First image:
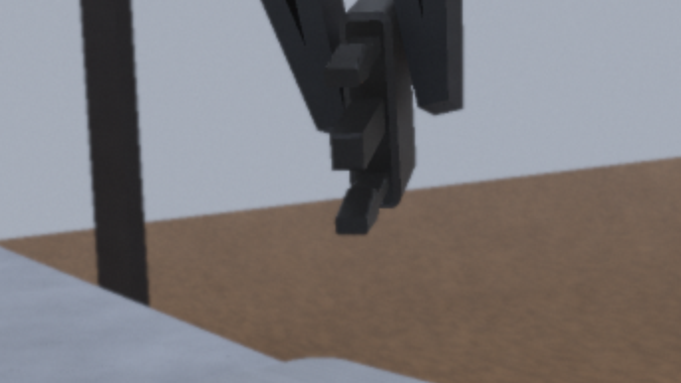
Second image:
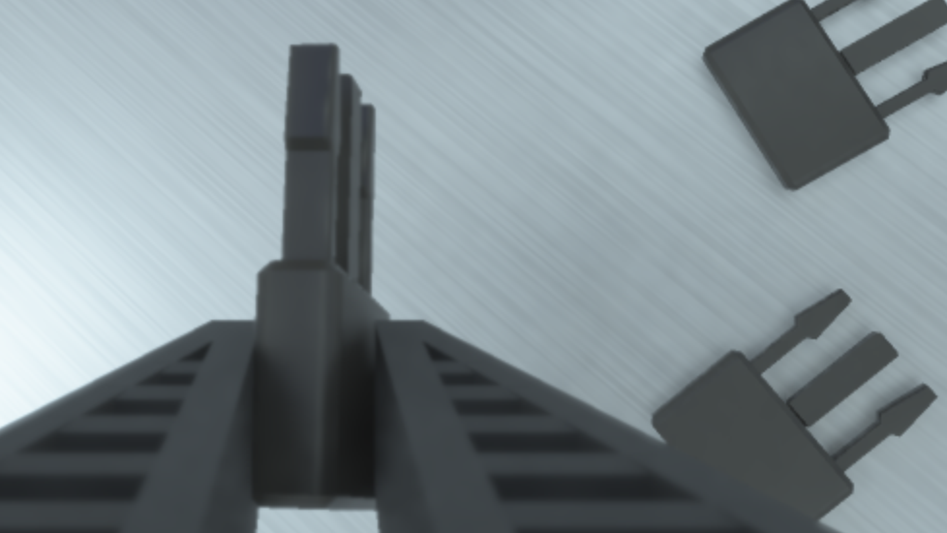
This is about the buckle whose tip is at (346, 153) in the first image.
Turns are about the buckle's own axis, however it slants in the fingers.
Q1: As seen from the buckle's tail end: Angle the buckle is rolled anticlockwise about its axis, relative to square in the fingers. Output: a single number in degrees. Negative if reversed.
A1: 12
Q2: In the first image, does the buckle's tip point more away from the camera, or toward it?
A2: toward
